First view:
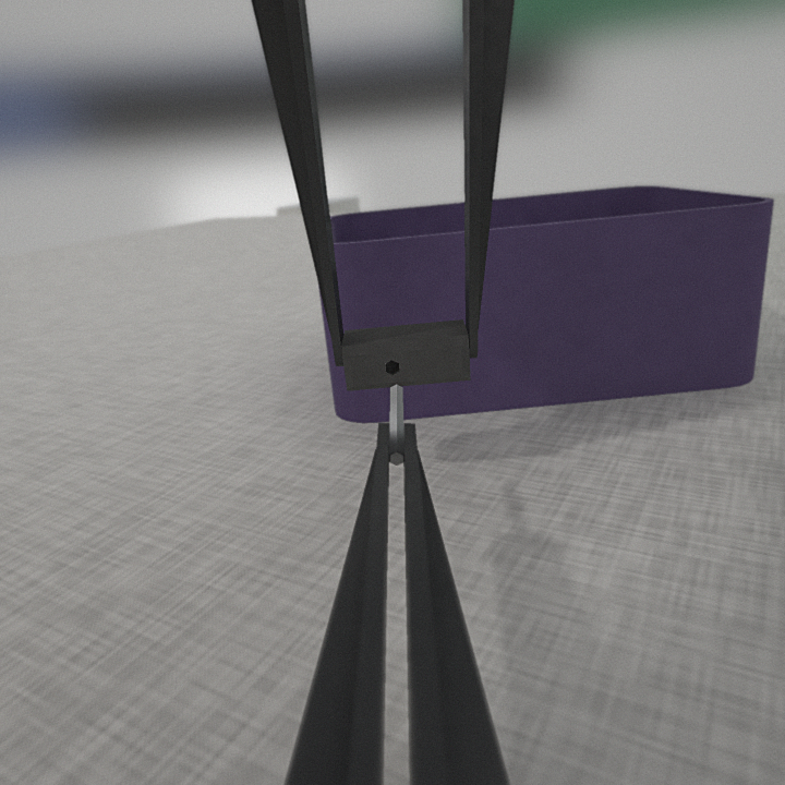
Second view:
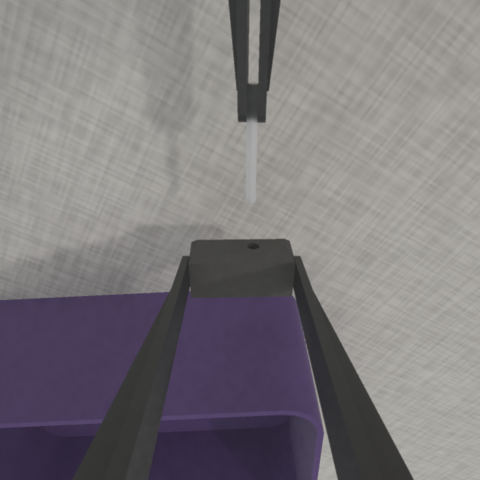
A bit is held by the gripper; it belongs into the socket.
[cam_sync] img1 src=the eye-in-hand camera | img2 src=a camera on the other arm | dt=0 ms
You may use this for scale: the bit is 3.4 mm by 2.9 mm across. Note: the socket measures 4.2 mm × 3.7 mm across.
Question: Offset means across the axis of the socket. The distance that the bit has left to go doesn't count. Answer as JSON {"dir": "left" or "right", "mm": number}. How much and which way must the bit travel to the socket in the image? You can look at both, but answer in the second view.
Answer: {"dir": "right", "mm": 1.1}
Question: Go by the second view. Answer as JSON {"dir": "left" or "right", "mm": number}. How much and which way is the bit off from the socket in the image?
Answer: {"dir": "left", "mm": 1.1}
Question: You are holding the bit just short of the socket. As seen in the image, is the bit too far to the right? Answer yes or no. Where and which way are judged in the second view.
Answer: No
